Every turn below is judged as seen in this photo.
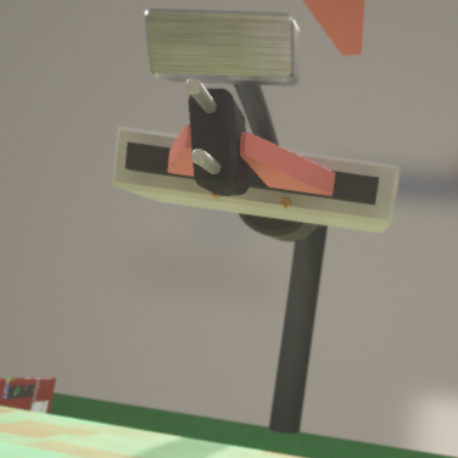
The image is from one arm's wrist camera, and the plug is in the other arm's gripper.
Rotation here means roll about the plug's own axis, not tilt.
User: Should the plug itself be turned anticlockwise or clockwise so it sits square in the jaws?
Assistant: Clockwise
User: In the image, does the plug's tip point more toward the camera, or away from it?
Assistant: Toward
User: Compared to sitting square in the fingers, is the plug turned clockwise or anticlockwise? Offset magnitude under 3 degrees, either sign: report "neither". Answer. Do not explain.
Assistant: Anticlockwise
